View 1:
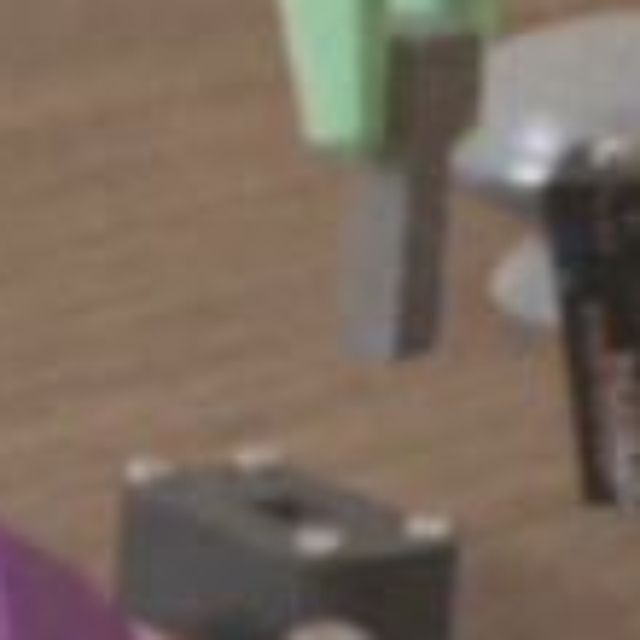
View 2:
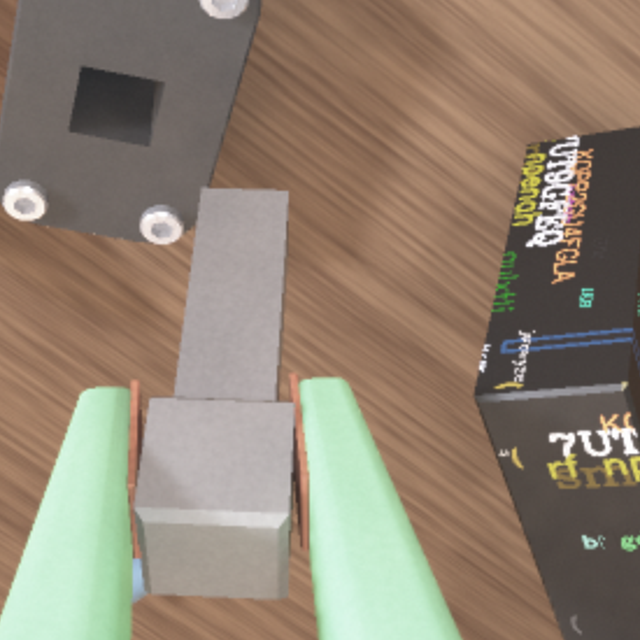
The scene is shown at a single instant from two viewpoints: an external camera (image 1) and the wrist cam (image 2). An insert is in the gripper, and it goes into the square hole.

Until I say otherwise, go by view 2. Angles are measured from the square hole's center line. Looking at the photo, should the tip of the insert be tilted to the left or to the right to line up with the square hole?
To the left.

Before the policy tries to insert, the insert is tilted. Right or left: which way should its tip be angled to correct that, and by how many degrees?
Left, 4 degrees

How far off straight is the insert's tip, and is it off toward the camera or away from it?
2°, toward the camera

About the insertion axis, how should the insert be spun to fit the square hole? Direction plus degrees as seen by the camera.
CW 14°
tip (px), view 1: (386, 348)
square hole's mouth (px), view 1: (292, 509)
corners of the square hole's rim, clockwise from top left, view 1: (236, 503), (299, 496), (348, 515), (284, 523)
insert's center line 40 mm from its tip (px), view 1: (405, 87)
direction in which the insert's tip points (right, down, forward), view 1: [-0.10, 0.95, 0.29]
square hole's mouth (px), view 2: (116, 107)
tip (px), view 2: (245, 220)
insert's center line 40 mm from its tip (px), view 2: (220, 480)
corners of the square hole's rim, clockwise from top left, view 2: (81, 65), (165, 82), (149, 147), (68, 131)
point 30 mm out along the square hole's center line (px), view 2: (98, 255)
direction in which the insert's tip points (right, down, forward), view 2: [0.05, -0.69, 0.72]
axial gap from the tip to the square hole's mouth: 22.4 mm
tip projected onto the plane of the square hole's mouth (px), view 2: (245, 114)
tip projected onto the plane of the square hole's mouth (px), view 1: (373, 492)
